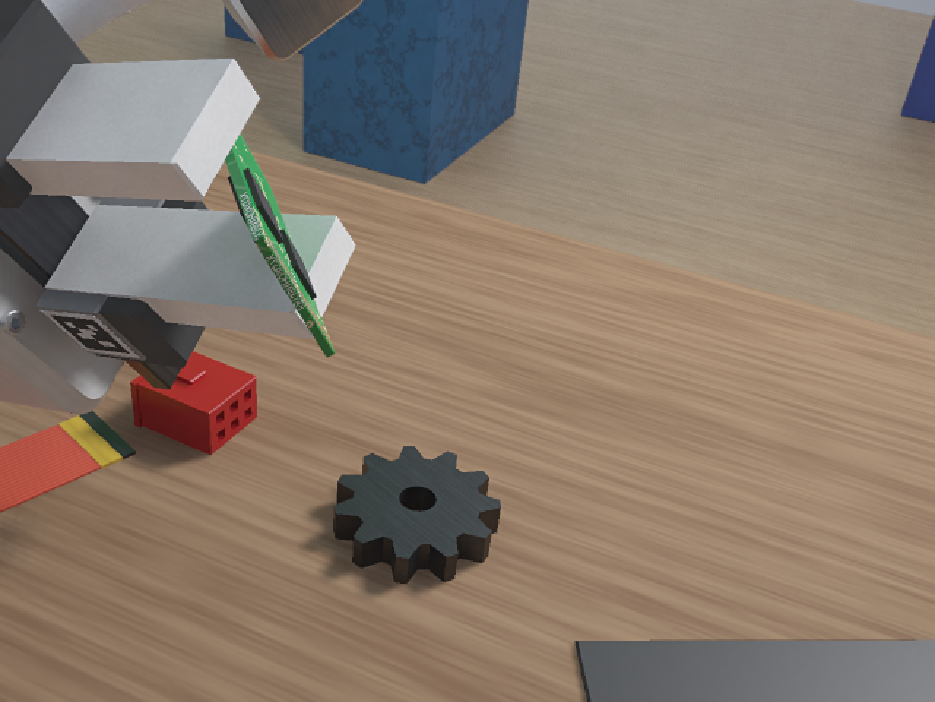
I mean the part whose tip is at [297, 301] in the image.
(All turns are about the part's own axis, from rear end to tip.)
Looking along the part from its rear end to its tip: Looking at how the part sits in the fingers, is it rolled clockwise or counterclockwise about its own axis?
Counterclockwise
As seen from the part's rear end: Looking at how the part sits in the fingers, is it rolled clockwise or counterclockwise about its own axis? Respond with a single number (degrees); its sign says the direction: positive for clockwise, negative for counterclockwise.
-5
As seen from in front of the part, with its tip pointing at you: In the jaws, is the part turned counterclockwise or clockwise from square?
Clockwise
